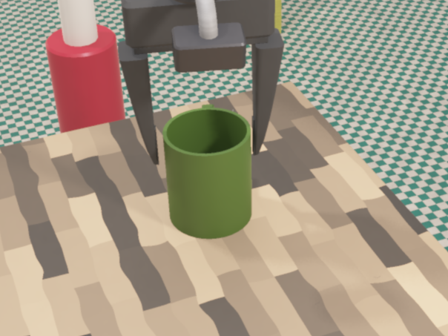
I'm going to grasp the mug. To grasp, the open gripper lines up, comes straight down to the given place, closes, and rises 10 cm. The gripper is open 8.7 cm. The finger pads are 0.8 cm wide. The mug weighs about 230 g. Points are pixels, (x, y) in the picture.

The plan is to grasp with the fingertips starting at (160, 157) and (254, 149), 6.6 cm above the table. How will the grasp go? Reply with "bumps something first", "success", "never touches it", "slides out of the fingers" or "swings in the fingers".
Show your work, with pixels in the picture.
Way in: clear.
The fingers overlap it by 2.7 cm from their tips.
Width at the pads: 7.8 cm
Once gripped, the pads press on it head-on.
Weight: about 230 g
Center of mass: (209, 175), 0.2 cm horizontally from the middle of where it's gripped
The pads can hold that.
Answer: success
